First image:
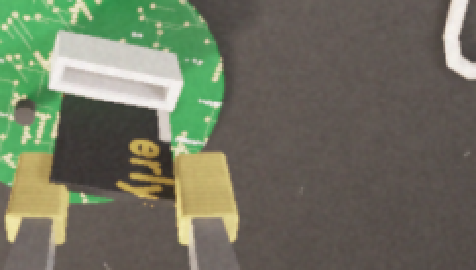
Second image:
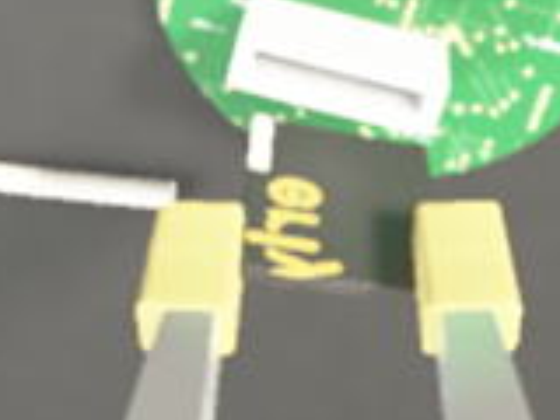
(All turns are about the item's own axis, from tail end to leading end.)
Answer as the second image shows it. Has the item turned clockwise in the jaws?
Yes
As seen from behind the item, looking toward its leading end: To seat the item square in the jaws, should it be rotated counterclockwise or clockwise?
Counterclockwise
